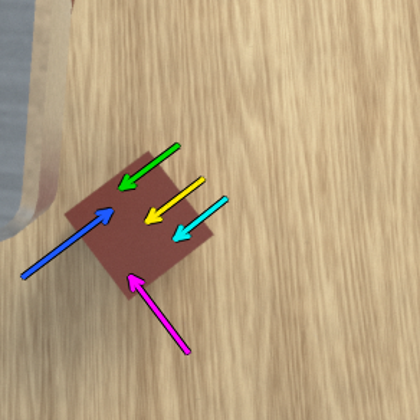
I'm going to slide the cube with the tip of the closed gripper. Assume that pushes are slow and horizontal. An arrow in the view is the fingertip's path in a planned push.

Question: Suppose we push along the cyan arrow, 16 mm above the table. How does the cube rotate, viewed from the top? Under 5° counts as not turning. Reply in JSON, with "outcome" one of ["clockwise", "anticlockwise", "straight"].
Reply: {"outcome": "clockwise"}
